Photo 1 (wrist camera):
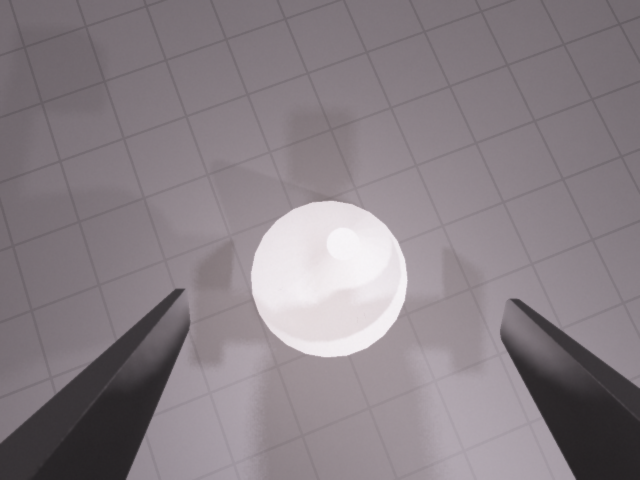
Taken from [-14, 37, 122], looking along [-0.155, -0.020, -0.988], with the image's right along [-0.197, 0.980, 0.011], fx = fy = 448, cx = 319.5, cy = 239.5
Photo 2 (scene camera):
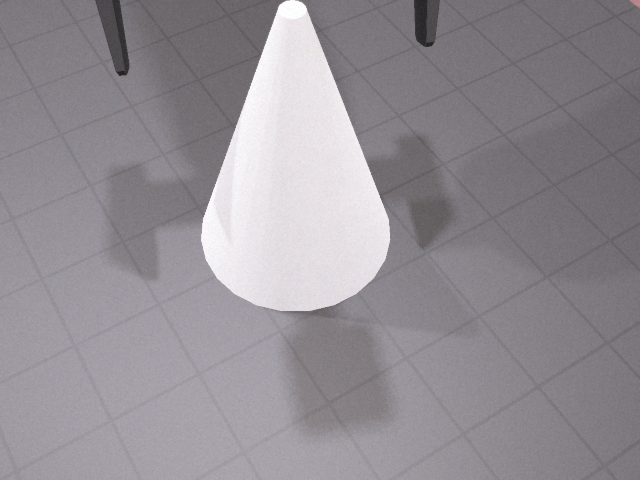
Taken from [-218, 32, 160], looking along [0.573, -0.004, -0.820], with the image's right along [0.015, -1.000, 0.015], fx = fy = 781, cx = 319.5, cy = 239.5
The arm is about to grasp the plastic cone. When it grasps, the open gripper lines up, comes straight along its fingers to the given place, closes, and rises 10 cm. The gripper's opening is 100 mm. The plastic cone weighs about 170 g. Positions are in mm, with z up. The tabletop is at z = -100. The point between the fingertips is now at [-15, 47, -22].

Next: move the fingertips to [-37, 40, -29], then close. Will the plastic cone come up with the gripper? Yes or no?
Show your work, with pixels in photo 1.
Open fingertips: [189, 241] and [481, 250]
Their height above the table: 71 mm
Way in: clear.
The fingers overlap it by 34 mm from their tips.
Width at the pads: 34 mm
Once gripped, the pads press on it about 20° from head-on.
Weight: about 170 g
Center of mass: [331, 271]
The pads can hold that.
Answer: Yes

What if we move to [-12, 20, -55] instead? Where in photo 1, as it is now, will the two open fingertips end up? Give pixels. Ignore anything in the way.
[143, 303] and [398, 311]

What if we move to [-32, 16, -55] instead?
[146, 250] and [397, 258]

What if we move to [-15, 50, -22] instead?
[198, 308] and [512, 318]

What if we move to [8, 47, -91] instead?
[218, 357] and [434, 364]
